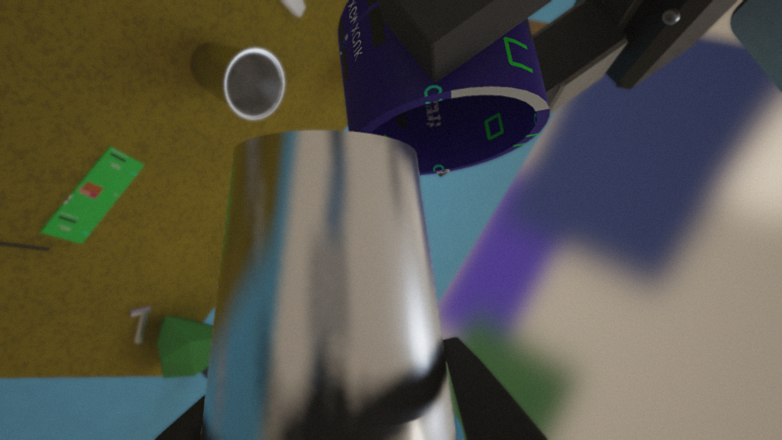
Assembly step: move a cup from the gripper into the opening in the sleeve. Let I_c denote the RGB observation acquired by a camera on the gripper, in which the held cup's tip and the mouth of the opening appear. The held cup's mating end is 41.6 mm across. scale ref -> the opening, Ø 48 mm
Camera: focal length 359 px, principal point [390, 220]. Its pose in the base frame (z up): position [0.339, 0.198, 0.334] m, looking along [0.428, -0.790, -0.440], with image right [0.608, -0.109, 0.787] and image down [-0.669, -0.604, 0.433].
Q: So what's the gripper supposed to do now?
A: Tilt the cup's tail end 6° right and 7° closer to the camera, pivoting on its leading end. Shift the cup 30.7 mm right and 15.7 mm farther from the camera. Then slide it straight in.
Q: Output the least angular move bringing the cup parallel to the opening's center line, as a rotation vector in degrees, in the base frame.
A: [-7, 5, -3]
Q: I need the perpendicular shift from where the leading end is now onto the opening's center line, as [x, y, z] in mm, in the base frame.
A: [26.0, -14.0, 17.8]
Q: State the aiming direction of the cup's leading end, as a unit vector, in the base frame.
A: [0.68, 0.55, -0.49]
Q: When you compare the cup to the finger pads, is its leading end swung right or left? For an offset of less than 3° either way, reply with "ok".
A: right
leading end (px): [328, 158]
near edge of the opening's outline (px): [457, 97]
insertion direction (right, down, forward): [-0.13, -0.97, 0.20]
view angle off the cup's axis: 76°
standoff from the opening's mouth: 6.2 mm
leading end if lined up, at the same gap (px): [450, 163]
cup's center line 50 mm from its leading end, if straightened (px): [351, 382]
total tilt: 9°
